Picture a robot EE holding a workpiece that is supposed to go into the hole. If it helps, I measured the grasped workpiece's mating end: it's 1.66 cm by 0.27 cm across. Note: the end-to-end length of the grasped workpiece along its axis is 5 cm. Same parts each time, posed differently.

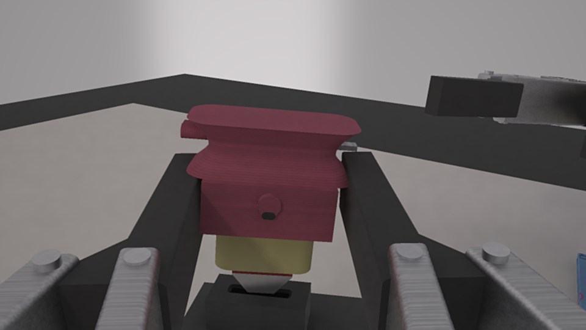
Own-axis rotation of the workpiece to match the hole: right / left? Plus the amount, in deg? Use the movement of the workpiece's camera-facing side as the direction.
11° left
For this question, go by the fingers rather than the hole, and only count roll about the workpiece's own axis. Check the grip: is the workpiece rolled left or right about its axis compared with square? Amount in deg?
0°
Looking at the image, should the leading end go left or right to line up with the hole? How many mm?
0.3 mm left
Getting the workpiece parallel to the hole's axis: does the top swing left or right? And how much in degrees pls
4° left
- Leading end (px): (260, 291)
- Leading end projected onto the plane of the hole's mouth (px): (260, 295)
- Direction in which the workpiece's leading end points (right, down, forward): [-0.09, 0.94, 0.33]

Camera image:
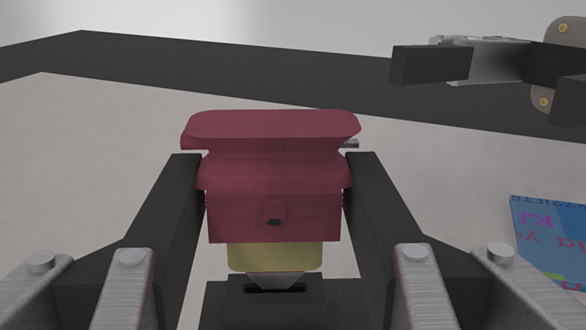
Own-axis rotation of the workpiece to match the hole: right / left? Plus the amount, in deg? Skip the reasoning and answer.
0°
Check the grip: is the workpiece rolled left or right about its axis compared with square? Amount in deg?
0°
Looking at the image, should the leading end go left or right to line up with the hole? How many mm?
0.0 mm
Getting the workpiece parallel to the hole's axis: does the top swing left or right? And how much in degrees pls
0°
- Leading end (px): (275, 287)
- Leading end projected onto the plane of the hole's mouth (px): (275, 287)
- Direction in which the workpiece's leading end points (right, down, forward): [-0.01, 0.91, 0.42]

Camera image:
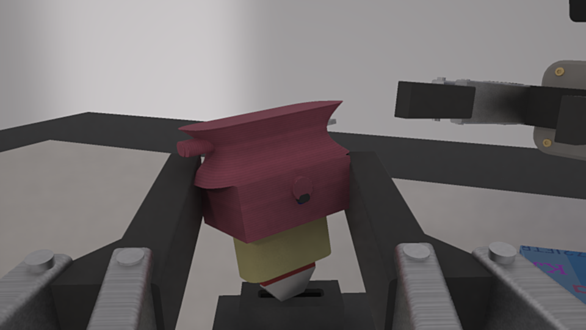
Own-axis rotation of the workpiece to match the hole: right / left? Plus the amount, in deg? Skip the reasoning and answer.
31° left
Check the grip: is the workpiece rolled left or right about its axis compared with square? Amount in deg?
31° right
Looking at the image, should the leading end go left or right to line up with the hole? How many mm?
0.2 mm left
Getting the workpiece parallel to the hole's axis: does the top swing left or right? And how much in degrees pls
8° right
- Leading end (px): (291, 295)
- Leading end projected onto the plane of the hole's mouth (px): (291, 298)
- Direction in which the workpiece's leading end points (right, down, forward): [0.14, 0.97, 0.20]

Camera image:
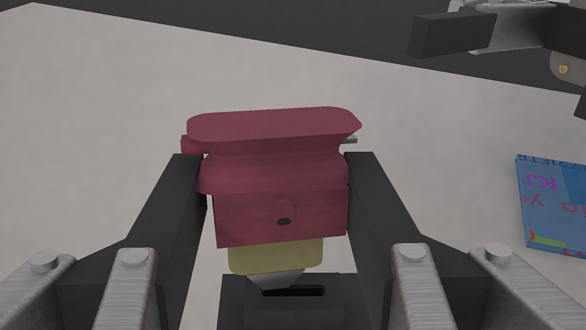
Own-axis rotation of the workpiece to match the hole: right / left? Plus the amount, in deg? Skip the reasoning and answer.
9° left
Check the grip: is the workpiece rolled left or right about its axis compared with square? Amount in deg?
9° right
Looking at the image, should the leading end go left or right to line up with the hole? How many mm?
5.1 mm right
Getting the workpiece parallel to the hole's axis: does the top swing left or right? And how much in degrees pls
1° right
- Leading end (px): (275, 287)
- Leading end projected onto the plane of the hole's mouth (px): (275, 289)
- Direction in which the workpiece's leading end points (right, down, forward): [-0.01, 0.91, 0.42]

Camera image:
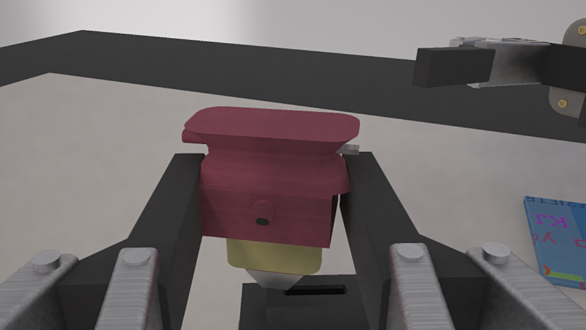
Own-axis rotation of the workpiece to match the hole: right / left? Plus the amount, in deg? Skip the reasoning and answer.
12° right
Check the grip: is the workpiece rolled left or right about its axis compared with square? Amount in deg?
12° left
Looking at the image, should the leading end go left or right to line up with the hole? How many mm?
11.5 mm right
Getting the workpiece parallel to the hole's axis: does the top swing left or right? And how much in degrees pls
0°
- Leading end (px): (274, 287)
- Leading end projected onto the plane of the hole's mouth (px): (275, 291)
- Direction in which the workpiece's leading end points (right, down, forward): [-0.01, 0.91, 0.42]
